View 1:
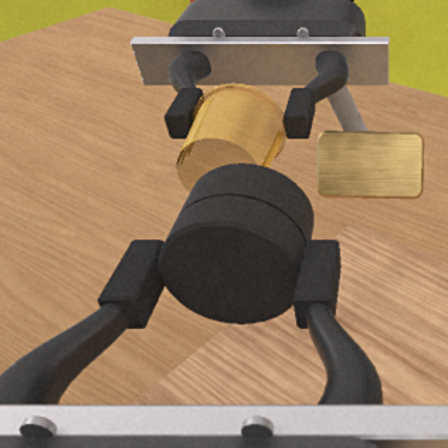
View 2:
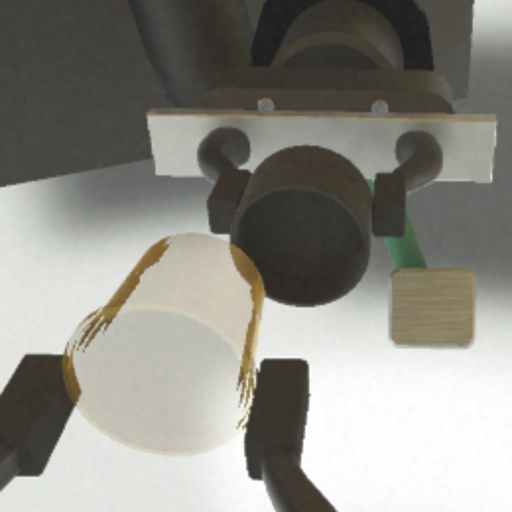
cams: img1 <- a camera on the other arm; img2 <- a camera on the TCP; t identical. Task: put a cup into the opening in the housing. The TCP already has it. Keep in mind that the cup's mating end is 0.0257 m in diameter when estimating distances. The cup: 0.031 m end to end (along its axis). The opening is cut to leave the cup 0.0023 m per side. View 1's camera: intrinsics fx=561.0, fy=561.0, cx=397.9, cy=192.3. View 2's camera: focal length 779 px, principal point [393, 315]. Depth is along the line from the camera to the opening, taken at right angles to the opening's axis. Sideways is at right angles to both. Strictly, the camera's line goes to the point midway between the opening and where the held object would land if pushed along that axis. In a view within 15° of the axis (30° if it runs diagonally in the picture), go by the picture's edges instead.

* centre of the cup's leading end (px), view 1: [219, 174]
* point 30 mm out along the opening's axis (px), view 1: [272, 155]
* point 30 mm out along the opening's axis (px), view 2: [283, 320]
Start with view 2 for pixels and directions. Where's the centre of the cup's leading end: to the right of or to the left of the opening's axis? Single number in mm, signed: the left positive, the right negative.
17
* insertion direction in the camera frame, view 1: [0.00, 0.58, -0.81]
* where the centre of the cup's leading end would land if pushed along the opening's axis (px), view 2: [225, 228]
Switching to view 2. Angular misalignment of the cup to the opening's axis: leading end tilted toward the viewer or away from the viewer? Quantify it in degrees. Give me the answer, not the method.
0°
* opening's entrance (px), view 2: [299, 248]
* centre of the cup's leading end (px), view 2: [200, 289]
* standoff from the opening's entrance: 27 mm
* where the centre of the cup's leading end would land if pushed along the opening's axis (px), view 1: [193, 229]
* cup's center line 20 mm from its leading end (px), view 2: [176, 347]
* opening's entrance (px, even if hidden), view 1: [252, 214]
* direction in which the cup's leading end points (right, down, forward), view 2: [0.01, -0.55, 0.84]
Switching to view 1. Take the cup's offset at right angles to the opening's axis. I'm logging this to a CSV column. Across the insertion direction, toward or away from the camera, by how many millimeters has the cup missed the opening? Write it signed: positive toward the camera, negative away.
-12
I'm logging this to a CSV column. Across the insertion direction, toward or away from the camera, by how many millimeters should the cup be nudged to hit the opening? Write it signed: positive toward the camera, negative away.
12
